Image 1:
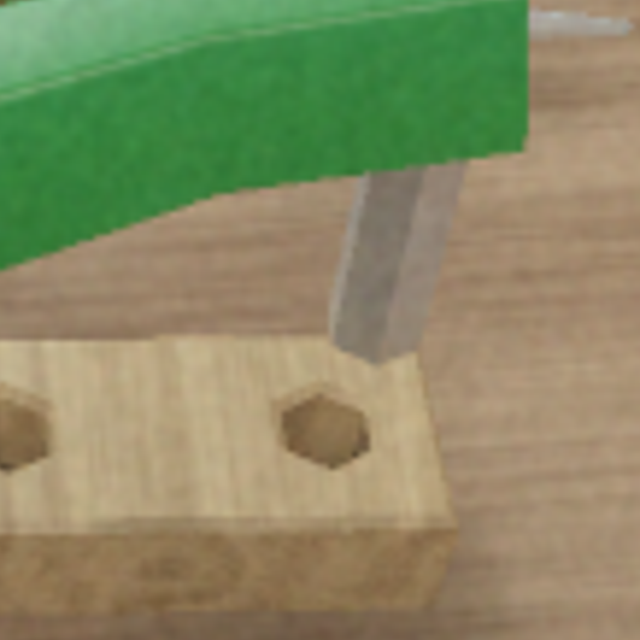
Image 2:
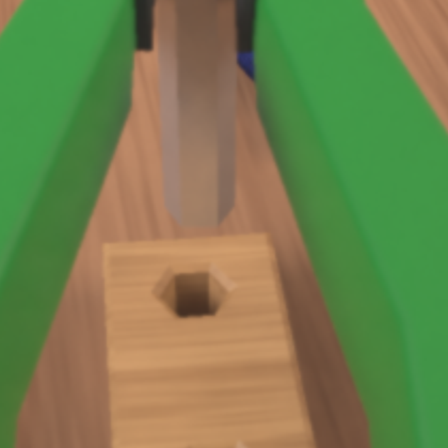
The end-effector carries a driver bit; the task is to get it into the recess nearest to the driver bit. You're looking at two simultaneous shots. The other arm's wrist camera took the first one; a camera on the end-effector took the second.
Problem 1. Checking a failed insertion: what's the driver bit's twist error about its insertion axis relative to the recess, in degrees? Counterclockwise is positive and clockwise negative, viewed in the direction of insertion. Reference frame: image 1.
-5.4°
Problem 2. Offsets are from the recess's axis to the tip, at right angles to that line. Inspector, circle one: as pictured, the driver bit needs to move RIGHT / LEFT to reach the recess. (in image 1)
Left
